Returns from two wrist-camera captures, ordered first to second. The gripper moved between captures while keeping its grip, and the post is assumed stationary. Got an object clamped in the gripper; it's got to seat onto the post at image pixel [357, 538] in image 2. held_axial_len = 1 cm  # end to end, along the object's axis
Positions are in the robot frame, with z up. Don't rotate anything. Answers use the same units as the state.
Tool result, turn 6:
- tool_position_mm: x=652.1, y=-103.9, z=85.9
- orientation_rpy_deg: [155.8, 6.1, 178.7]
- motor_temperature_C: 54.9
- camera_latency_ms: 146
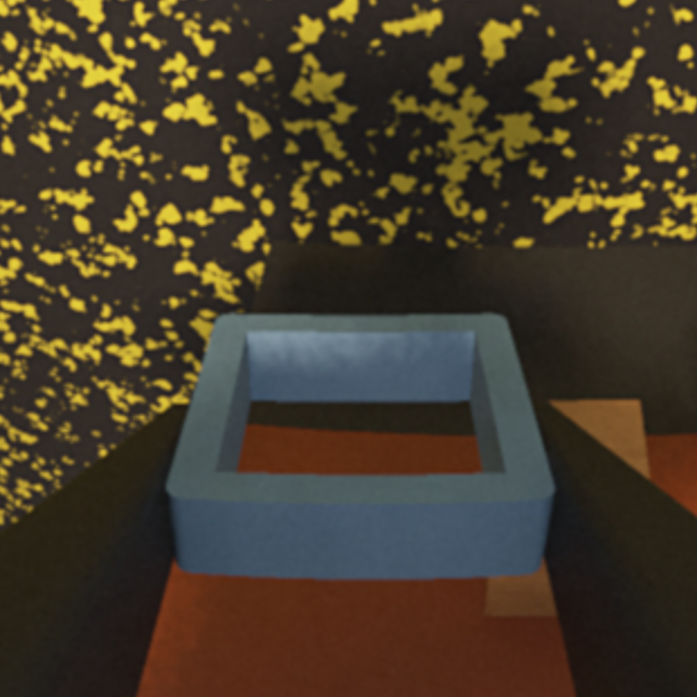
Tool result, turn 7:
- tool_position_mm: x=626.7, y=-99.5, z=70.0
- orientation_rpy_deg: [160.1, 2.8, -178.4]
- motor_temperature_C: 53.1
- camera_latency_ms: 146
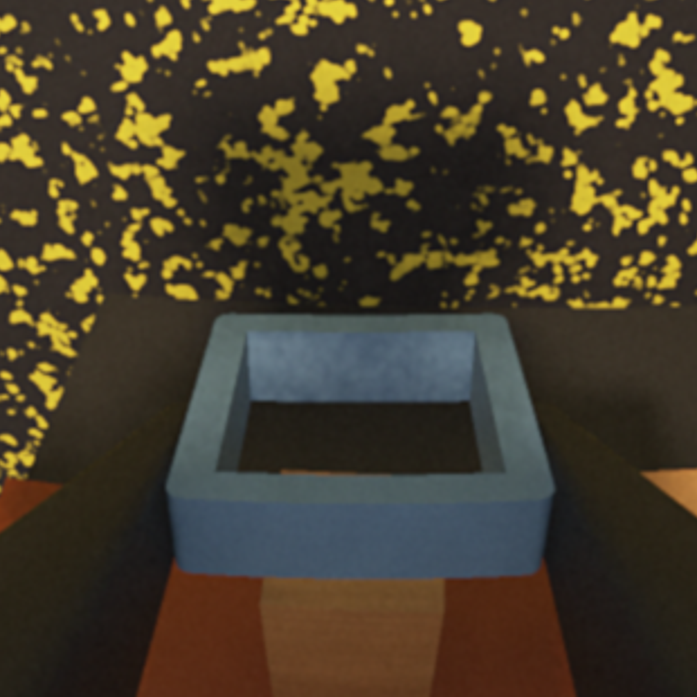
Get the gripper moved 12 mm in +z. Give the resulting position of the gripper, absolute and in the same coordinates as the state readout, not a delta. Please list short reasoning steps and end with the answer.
Now at x=626.7, y=-99.5, z=70.0
Move by x=0.0, y=0.0, z=12.0
x: 626.7 + 0.0 = 626.7
y: -99.5 + 0.0 = -99.5
z: 70.0 + 12.0 = 82.0
Answer: x=626.7, y=-99.5, z=82.0
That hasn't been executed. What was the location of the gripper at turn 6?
x=652.1, y=-103.9, z=85.9
